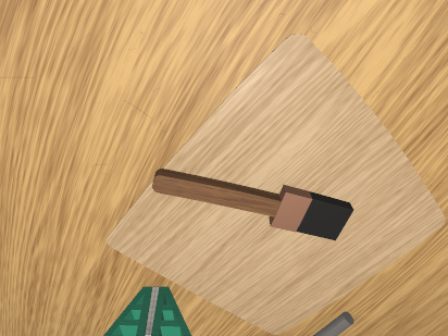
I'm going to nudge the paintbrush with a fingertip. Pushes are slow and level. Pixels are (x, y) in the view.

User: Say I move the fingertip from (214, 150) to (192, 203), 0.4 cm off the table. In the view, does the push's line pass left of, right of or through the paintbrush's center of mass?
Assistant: Left of it

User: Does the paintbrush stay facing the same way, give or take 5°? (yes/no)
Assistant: no
